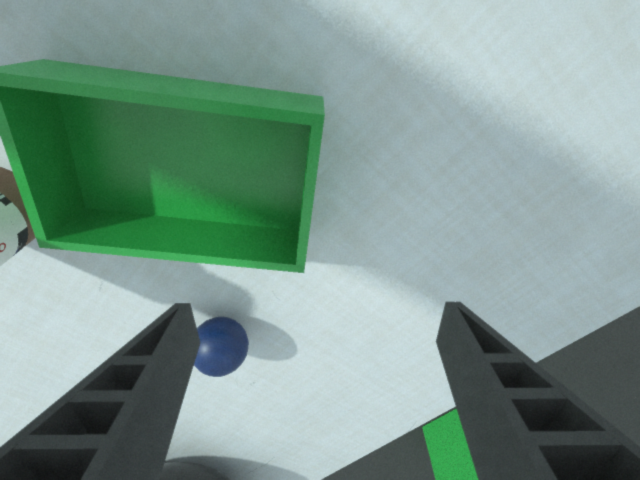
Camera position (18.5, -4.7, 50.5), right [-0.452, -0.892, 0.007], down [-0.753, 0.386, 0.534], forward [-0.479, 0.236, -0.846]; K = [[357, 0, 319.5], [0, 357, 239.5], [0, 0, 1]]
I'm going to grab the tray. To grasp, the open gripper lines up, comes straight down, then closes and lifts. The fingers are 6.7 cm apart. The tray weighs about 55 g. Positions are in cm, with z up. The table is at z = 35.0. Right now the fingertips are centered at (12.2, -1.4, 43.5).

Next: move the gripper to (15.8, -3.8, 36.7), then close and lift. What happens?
A finger hits the tray on the way in.

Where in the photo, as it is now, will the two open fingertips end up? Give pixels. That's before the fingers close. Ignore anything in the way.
(240, 105) and (420, 104)

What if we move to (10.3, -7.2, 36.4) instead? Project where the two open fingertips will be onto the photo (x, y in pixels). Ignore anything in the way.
(377, 185) and (533, 184)

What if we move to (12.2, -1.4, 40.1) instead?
(222, 254) and (412, 253)

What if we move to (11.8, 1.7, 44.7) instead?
(96, 405) and (344, 403)
